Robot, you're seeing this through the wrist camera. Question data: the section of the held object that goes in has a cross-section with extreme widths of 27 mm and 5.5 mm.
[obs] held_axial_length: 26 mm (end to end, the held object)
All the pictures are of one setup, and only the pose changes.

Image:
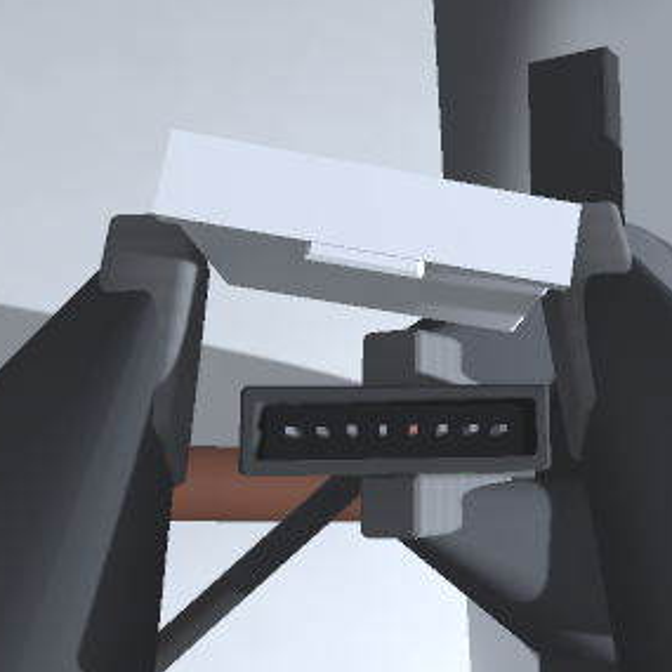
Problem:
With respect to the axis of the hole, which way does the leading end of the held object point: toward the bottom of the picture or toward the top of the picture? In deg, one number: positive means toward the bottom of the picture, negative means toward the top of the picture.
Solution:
0
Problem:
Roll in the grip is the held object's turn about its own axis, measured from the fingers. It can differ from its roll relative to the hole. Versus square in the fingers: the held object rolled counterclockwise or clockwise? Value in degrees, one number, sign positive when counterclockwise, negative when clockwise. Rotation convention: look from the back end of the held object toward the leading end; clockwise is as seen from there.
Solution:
-12
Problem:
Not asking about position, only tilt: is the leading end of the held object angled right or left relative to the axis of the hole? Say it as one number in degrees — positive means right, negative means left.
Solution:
0
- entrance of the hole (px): (398, 428)
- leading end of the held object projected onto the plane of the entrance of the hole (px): (376, 292)

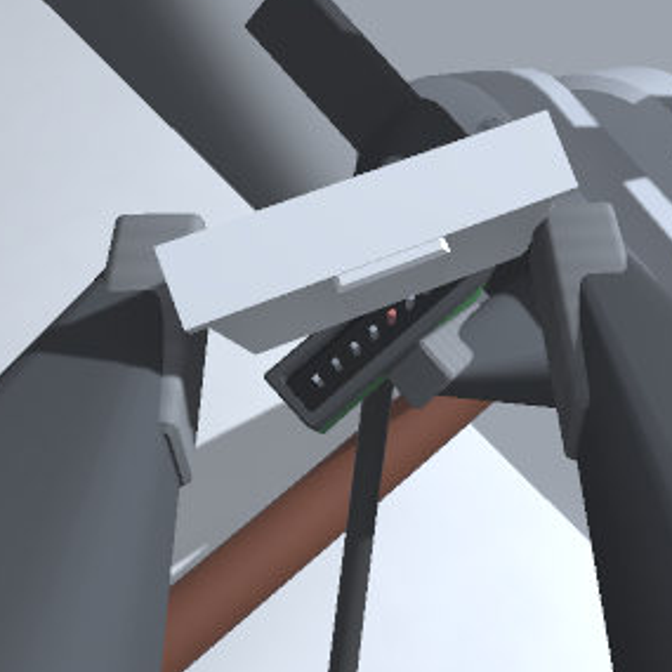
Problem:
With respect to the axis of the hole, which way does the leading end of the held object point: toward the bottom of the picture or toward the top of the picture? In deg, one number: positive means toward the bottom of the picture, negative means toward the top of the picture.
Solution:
-1
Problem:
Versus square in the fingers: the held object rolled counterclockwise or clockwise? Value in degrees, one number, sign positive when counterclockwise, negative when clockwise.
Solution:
+18
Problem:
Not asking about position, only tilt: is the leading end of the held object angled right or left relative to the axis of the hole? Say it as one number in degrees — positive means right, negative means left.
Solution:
+1
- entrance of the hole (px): (382, 318)
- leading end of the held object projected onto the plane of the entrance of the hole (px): (382, 318)

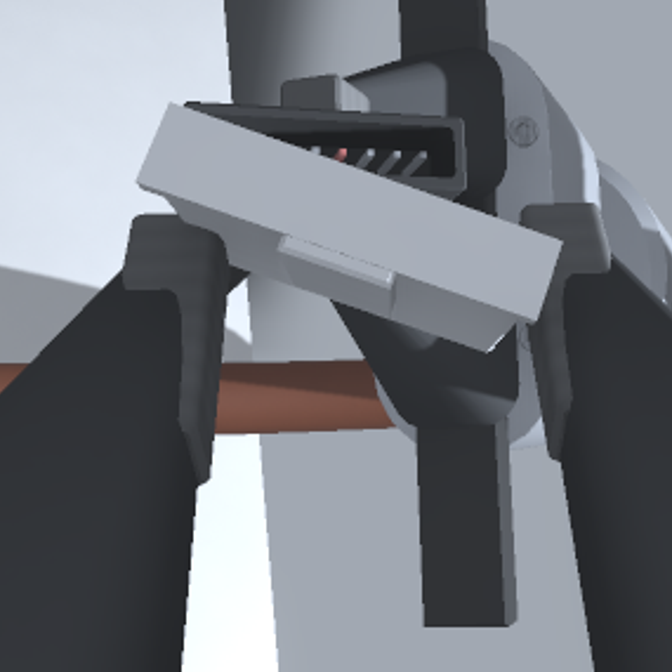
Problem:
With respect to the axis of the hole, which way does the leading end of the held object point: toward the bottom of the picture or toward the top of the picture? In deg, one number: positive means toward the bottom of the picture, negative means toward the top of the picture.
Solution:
+1
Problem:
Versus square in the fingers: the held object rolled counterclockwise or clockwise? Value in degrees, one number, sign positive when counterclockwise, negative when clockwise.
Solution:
-22
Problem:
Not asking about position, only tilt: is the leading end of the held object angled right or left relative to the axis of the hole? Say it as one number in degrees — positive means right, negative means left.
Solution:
+12
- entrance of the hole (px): (332, 147)
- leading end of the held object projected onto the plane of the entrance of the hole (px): (338, 297)
